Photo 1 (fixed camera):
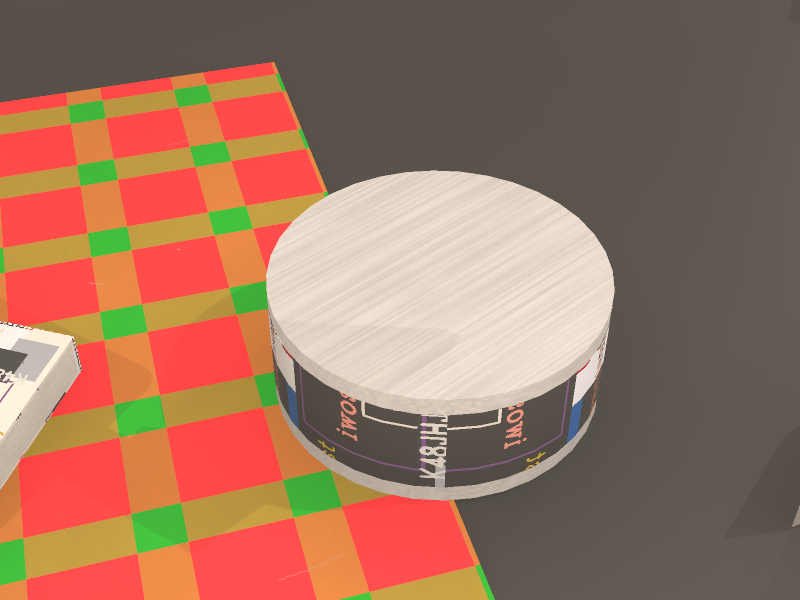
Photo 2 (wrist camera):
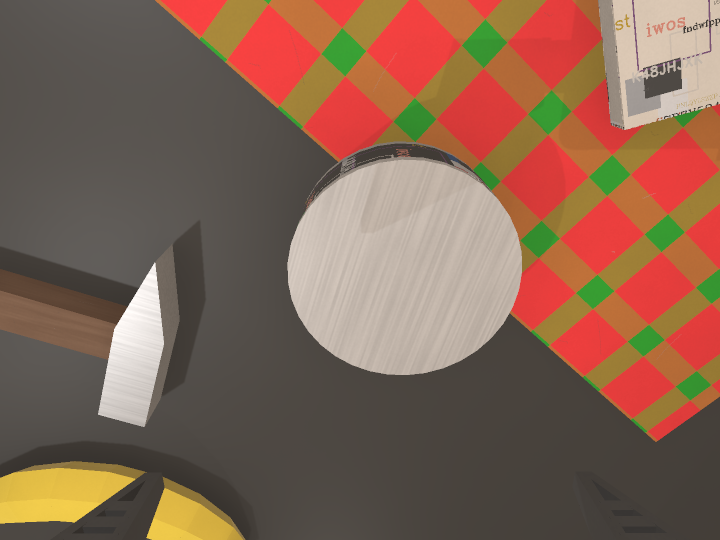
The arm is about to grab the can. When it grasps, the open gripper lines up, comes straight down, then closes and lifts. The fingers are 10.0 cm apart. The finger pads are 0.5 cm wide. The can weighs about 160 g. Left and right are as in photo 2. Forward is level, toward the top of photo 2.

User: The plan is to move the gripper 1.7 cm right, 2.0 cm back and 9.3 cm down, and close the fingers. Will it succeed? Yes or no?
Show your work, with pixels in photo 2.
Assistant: Open fingertips: (286, 349) and (527, 348)
Their height above the table: 2.1 cm
Way in: clear.
The fingers overlap it by 1.4 cm from their tips.
They meet a corner or a slope.
That's too steep for friction to hold.
Answer: No

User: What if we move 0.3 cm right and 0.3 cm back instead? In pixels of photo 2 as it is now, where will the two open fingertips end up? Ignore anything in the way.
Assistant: (176, 489) and (583, 489)

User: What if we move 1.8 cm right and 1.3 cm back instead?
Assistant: (241, 521) and (637, 520)

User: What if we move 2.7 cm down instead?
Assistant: (194, 411) and (540, 410)

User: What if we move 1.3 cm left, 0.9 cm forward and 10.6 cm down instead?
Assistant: (214, 273) and (454, 271)
